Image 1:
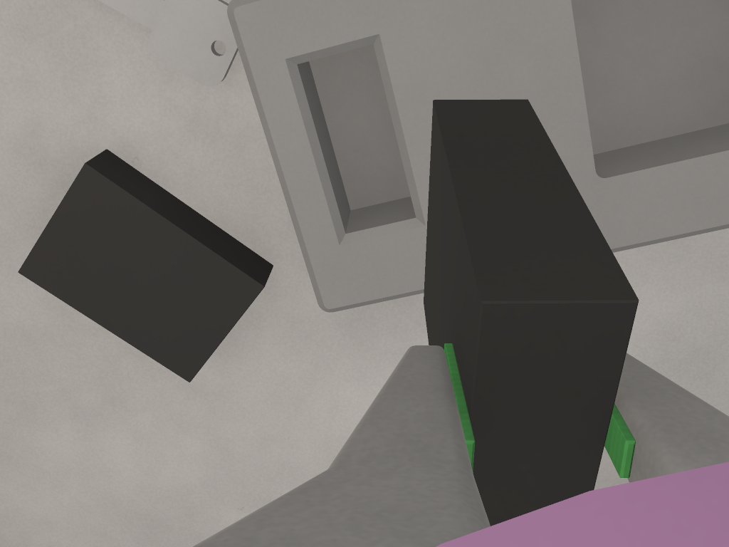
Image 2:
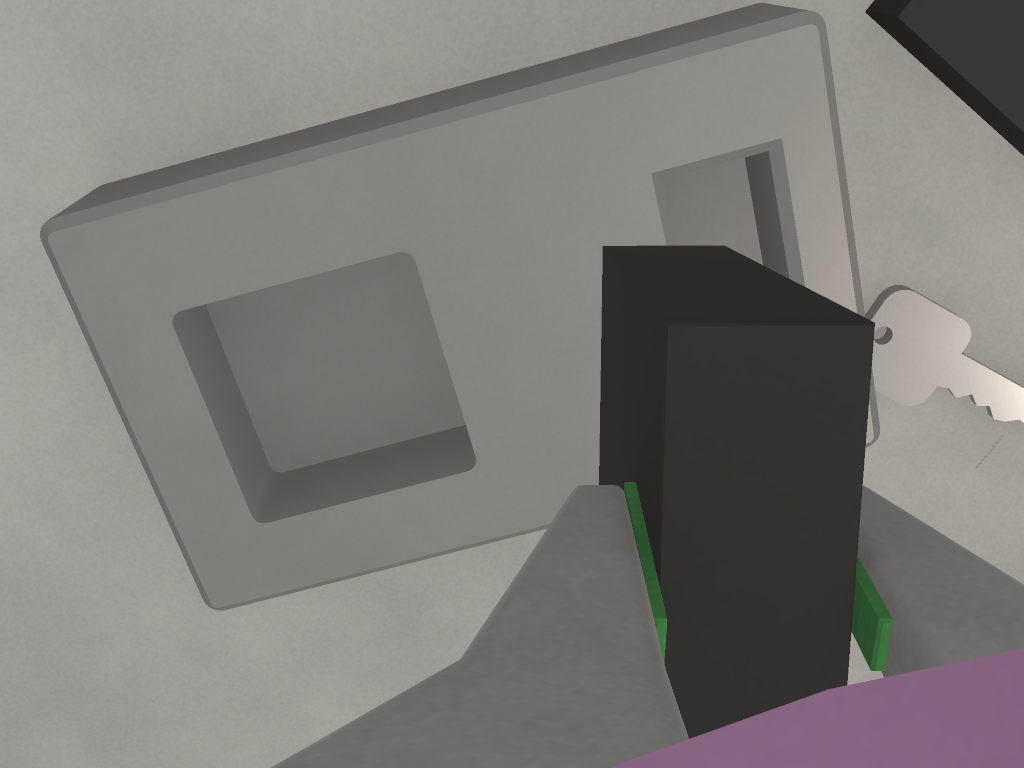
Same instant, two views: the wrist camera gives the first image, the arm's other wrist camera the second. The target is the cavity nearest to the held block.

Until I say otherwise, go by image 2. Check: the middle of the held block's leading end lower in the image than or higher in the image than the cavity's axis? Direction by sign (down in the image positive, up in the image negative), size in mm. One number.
0.4
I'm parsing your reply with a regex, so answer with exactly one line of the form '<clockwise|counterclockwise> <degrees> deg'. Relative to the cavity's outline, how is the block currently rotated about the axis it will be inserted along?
clockwise 15 deg
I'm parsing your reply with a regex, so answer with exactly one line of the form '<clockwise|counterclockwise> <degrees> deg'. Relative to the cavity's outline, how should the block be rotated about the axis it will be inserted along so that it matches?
counterclockwise 15 deg
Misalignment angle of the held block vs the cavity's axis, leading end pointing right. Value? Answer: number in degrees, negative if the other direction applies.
3
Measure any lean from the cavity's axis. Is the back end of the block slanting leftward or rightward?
It slants leftward.
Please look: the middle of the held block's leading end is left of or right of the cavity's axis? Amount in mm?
left, 23.0 mm
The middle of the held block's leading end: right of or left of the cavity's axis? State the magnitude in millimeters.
left, 23.0 mm
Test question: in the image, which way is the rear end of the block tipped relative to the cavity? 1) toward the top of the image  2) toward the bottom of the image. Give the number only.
1
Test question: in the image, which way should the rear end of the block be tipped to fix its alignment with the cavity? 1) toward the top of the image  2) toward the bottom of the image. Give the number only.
2
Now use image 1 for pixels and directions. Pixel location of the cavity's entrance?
(358, 145)
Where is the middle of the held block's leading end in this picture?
(471, 208)
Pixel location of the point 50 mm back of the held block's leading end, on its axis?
(522, 400)
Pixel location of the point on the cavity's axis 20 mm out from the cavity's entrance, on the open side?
(352, 168)
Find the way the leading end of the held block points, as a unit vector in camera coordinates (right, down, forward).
[0.00, -0.54, 0.84]
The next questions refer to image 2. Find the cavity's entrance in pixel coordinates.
(740, 286)
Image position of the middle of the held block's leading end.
(658, 398)
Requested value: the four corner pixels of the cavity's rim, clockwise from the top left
(665, 181), (772, 152), (808, 382), (711, 407)
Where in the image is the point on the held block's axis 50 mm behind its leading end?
(736, 539)
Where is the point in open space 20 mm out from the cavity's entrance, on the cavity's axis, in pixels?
(772, 323)
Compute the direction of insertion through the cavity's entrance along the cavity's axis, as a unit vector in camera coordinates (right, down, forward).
[-0.05, -0.38, 0.92]
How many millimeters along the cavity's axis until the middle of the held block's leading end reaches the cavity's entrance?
47.4 mm
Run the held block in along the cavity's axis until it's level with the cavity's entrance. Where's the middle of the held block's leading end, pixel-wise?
(609, 290)
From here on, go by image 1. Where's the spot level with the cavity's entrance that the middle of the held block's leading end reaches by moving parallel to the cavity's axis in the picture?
(455, 145)
